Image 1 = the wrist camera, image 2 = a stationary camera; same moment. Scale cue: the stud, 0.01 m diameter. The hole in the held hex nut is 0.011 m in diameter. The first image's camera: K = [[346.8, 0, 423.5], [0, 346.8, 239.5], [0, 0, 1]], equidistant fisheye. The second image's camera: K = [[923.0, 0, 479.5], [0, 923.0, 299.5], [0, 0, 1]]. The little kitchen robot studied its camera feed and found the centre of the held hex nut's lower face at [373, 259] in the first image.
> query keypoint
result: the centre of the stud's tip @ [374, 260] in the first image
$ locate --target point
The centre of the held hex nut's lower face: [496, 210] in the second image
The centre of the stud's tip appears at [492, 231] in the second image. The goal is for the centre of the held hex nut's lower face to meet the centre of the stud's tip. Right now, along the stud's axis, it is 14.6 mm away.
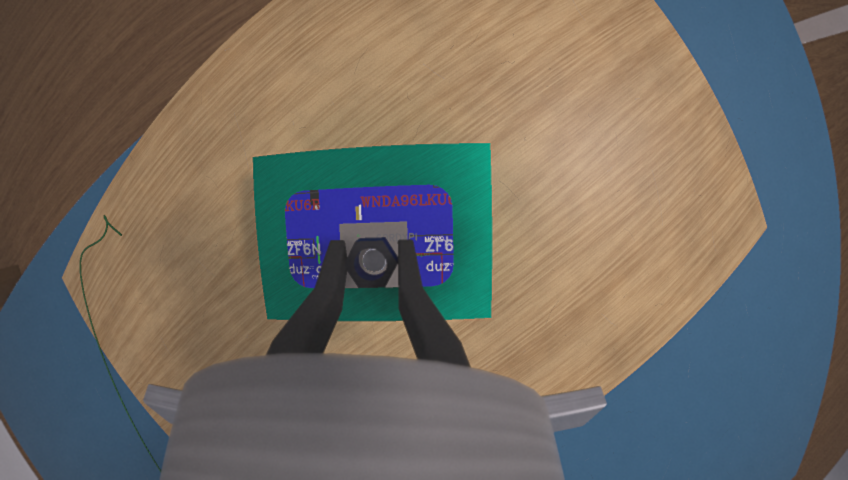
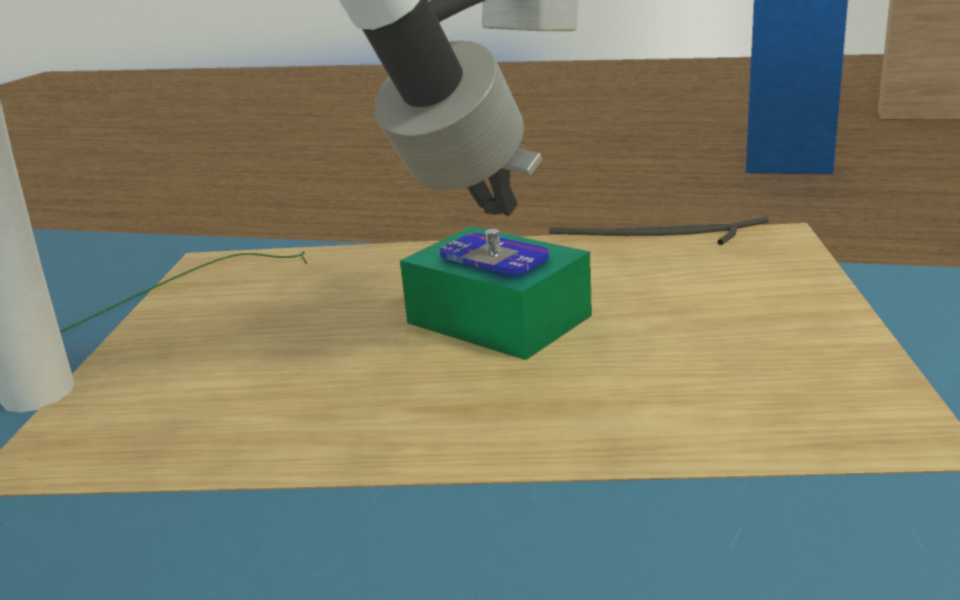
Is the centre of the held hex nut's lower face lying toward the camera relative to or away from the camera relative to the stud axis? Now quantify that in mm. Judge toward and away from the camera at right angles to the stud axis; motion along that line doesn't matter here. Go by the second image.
Away, 1.2 mm
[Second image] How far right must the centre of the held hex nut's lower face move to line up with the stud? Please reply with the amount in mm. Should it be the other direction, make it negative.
-4.0
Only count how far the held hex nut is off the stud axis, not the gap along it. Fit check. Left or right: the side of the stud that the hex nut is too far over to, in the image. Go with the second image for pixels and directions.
Right
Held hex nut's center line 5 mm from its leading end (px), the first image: [371, 262]
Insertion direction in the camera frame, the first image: [0.00, -0.15, 0.99]
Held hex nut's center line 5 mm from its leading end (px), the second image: [495, 204]
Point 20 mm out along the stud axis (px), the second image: [490, 204]
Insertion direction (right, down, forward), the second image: [0.07, 0.91, 0.41]
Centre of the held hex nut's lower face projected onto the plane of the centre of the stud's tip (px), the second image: [497, 230]
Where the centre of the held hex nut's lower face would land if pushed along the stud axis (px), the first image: [379, 252]
